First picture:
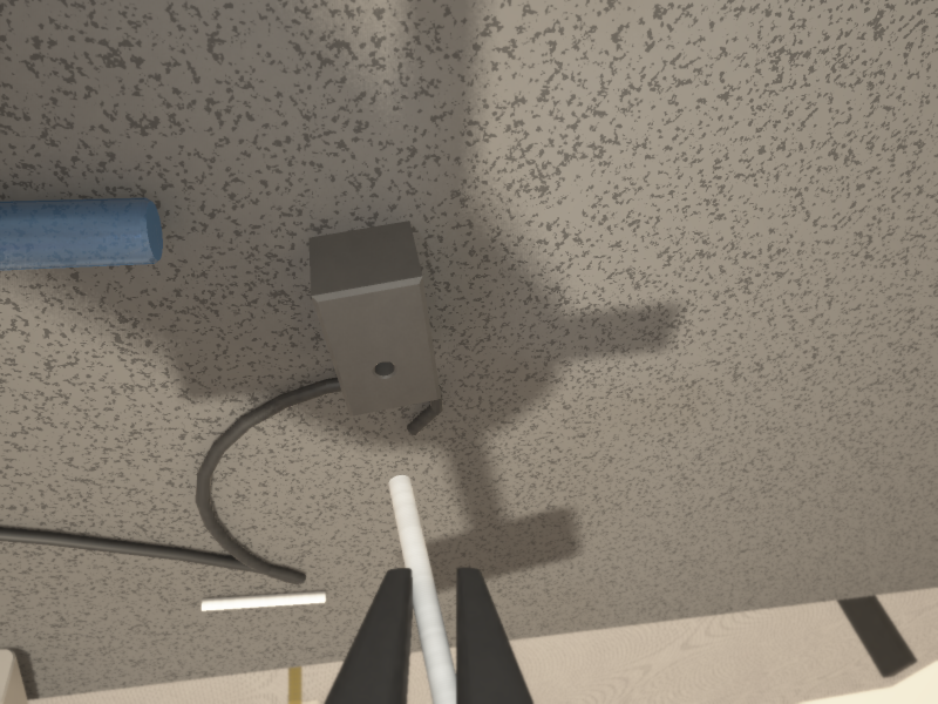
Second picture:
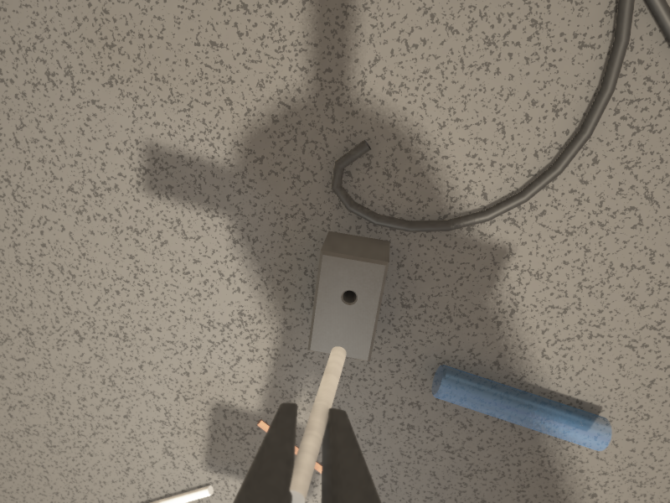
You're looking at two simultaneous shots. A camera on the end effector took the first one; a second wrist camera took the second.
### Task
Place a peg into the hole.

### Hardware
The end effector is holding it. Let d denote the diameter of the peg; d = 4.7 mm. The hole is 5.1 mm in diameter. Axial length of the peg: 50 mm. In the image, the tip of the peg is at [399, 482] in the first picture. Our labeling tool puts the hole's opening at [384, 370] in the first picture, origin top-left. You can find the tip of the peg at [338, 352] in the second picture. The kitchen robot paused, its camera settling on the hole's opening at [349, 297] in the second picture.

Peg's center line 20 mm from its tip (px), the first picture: [417, 565]
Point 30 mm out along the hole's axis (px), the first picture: [399, 469]
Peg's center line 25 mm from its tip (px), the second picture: [320, 411]
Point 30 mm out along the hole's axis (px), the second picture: [340, 341]
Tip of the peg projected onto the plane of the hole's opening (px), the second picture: [349, 301]
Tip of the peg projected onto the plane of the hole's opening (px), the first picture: [383, 366]
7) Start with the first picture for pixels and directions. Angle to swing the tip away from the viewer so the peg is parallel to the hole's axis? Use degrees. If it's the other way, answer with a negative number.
-4
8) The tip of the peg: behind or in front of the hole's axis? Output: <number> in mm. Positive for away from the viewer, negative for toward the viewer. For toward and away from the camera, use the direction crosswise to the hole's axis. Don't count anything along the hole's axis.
-1.5
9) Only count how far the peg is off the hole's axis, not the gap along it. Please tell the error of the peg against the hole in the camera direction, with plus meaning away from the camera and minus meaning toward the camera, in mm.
-1.5 mm
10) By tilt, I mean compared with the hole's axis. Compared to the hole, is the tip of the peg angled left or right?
Left.
